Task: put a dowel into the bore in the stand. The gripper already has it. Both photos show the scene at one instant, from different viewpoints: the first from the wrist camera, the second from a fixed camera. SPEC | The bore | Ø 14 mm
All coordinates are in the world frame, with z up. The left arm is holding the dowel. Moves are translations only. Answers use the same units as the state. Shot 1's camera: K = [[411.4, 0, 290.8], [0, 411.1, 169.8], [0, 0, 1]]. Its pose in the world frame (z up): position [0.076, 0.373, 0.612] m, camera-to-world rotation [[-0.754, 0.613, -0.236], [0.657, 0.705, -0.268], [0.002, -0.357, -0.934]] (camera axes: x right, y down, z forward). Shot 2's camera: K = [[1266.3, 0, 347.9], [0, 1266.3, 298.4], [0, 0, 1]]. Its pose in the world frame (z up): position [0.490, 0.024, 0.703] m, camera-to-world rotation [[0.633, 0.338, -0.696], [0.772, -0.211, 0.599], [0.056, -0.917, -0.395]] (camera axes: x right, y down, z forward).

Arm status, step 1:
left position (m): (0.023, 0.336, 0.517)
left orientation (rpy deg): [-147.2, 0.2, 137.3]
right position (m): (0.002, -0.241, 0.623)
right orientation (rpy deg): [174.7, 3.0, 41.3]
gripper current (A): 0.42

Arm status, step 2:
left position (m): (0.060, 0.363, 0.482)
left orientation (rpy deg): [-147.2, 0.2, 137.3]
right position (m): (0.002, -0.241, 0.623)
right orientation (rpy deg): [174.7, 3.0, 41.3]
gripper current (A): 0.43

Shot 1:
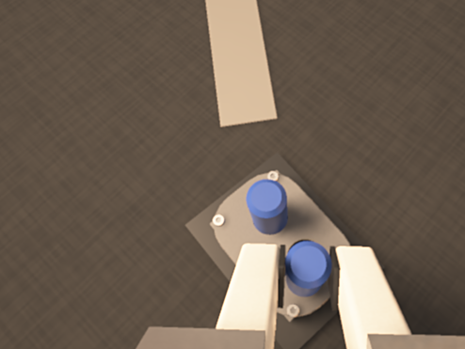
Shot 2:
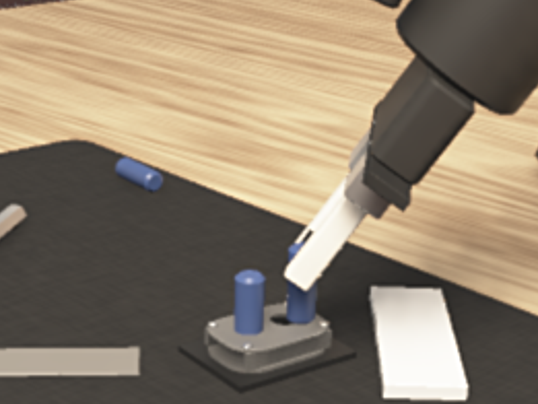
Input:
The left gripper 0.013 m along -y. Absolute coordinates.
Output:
(0.060, 0.350, 0.482)
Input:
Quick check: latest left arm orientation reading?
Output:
[-147.2, 0.2, 137.3]
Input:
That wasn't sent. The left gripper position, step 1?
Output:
(0.023, 0.336, 0.517)
